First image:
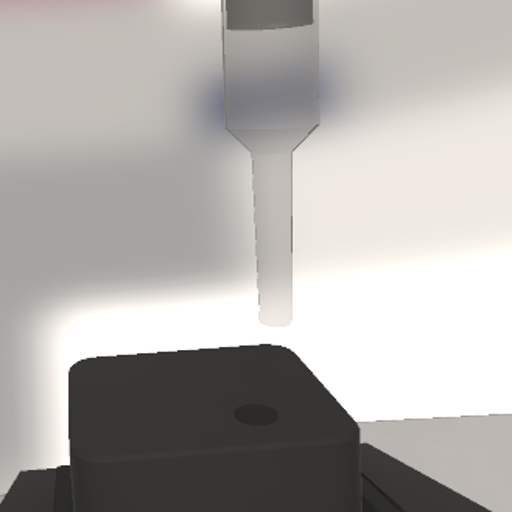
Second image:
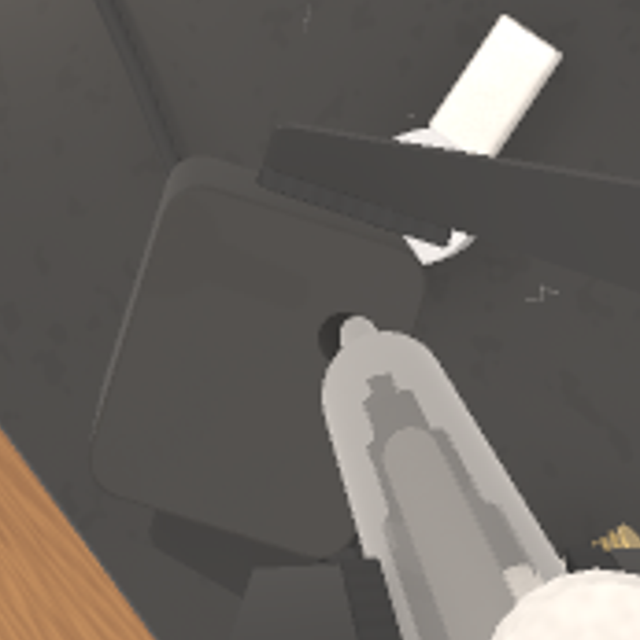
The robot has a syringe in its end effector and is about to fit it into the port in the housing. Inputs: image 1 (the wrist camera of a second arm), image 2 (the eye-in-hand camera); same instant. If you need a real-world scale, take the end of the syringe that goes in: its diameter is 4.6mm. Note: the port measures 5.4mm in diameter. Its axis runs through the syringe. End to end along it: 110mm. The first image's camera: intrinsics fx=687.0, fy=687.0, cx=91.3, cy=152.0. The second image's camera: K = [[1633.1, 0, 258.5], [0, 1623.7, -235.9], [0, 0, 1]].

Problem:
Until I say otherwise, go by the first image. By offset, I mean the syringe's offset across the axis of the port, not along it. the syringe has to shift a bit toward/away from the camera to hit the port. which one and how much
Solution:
toward, 1.1 mm
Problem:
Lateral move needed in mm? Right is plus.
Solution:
-2.7 mm
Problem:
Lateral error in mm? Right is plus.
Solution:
2.7 mm
